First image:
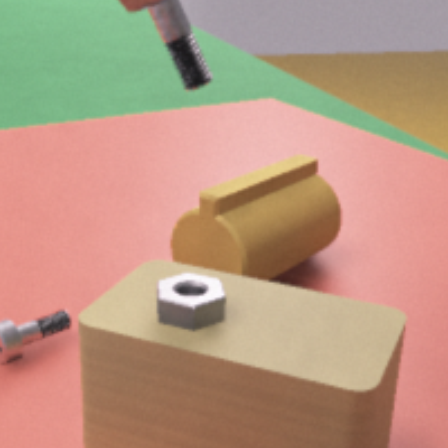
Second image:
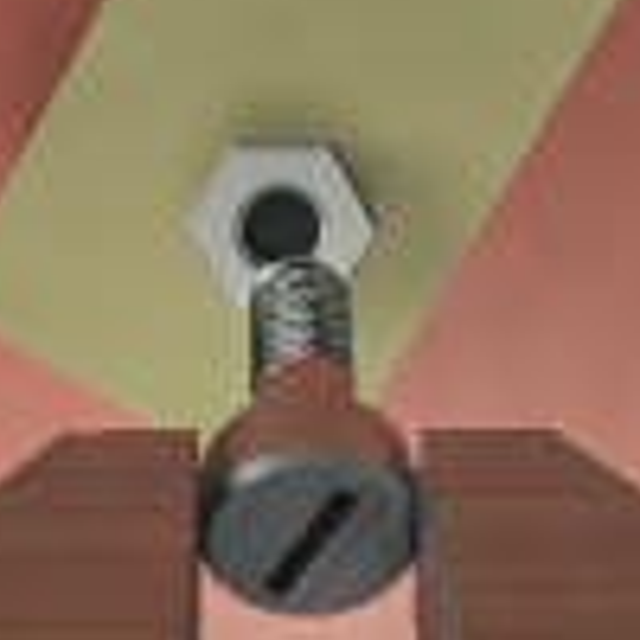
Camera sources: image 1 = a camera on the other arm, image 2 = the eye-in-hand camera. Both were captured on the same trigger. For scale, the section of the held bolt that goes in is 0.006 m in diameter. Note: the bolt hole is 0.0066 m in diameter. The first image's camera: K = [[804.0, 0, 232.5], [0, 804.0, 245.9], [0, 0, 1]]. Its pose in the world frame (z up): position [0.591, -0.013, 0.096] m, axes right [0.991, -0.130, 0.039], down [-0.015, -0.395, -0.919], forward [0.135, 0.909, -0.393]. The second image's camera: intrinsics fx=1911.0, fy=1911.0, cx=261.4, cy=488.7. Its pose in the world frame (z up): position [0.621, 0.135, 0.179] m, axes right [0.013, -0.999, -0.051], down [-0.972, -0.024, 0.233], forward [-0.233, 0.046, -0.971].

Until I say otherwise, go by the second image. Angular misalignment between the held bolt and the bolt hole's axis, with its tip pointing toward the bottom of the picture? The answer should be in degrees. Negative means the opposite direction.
-26
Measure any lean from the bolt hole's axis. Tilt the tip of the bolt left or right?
Right
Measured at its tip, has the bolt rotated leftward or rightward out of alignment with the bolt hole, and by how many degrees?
Leftward, 3°
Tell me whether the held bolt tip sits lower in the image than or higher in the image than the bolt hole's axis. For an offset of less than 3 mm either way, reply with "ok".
ok
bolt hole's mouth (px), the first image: (190, 288)
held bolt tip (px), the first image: (199, 83)
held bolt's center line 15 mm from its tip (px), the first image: (165, 9)
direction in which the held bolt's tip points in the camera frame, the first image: [0.39, 0.80, 0.47]
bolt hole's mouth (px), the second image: (281, 230)
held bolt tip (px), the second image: (299, 296)
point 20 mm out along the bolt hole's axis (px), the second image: (270, 258)
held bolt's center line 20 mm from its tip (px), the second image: (308, 510)
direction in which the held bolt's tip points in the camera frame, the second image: [-0.01, -0.63, 0.78]
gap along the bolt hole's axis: 44.2 mm
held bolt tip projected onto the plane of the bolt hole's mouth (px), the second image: (316, 224)
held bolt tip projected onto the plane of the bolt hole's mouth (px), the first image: (194, 294)
